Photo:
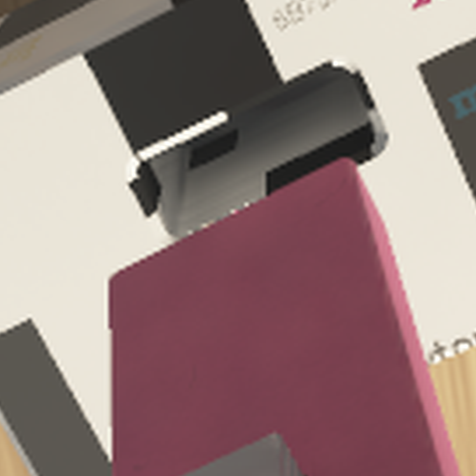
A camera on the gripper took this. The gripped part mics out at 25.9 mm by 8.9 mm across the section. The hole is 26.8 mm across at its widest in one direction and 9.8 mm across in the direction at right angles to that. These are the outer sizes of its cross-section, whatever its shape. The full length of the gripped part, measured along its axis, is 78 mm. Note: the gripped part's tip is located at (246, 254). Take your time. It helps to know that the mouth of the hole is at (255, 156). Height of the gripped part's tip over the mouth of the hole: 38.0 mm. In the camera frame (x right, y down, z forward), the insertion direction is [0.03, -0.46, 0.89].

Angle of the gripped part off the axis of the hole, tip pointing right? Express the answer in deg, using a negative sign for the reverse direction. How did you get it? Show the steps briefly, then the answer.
Tip at (246, 254)
30 mm back along its center line: (271, 415)
If it were straight, that would be at (238, 363)
The difference has a component of 33.4 px right
At about 12.32 px/mm, that's 33.4 / 12.32 = 2.7 mm
Its back end leans asin(2.7 / 30) = 5° that way, so its tip points left
Answer: -5
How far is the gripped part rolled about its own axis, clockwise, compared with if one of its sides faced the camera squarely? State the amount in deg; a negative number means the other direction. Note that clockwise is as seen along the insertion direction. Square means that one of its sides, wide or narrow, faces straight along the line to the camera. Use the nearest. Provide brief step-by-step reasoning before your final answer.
Across its tip, its midline runs from (127, 314) to (369, 193)
Square to the camera, that would run from (112, 276) to (381, 232)
So it's rolled about 19° counterclockwise
Answer: -19
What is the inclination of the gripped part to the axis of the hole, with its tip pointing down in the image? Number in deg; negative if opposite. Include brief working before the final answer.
Tip at (246, 254)
30 mm back along its center line: (271, 415)
If it were straight, that would be at (238, 363)
The difference has a component of 54.5 px down in the image
At about 11.59 px/mm, that's 54.5 / 11.59 = 4.7 mm
Its back end leans asin(4.7 / 30) = 9° that way, so its tip points up in the image
Answer: -9
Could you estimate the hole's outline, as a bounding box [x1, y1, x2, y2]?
[131, 63, 381, 244]
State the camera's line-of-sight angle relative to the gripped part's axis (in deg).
26
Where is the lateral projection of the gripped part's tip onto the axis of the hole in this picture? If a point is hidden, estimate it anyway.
(249, 253)
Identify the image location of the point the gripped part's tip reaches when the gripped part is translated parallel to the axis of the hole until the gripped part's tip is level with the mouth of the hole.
(253, 157)
